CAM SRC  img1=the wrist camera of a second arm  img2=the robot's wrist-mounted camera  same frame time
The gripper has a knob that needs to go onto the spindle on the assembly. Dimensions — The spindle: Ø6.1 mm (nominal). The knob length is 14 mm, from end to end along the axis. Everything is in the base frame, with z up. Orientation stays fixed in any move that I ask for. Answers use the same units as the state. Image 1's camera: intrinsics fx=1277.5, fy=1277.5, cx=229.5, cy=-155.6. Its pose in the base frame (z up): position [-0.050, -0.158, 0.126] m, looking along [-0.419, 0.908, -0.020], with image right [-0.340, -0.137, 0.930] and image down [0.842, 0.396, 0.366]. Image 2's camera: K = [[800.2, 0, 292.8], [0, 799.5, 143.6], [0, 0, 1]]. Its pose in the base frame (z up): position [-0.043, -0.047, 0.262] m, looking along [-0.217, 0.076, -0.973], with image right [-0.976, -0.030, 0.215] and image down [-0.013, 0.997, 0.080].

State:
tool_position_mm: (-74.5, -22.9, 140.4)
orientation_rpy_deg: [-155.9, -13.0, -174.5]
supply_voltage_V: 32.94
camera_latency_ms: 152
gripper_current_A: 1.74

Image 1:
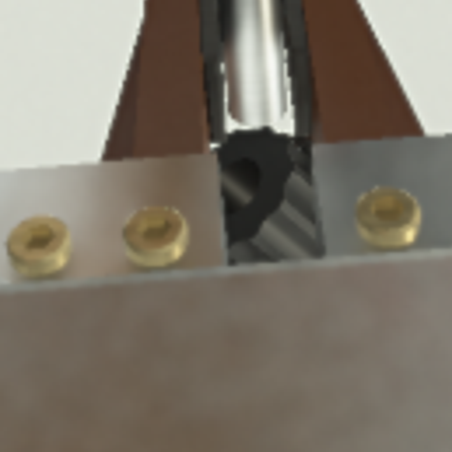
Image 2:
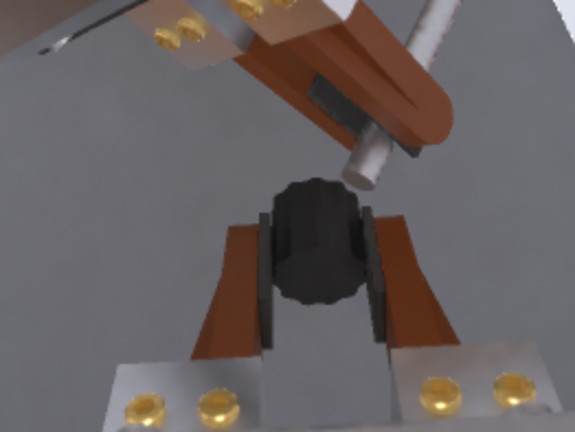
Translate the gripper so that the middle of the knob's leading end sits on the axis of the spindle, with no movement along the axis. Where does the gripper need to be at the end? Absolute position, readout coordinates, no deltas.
(-78.2, -21.5, 142.3)
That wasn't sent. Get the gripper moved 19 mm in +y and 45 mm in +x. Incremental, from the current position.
(45.0, 19.0, 0.0)
